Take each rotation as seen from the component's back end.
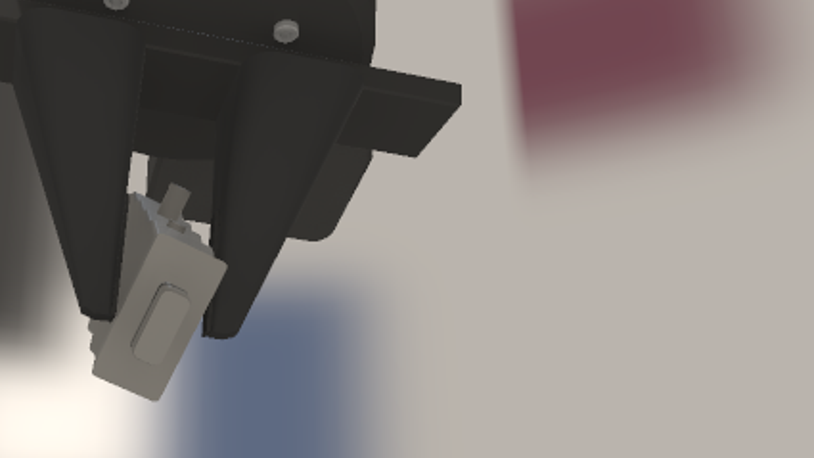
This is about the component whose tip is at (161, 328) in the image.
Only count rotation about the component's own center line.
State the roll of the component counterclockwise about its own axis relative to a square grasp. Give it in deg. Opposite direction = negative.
15
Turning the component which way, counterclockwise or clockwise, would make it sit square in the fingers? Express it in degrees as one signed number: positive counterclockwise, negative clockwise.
-15
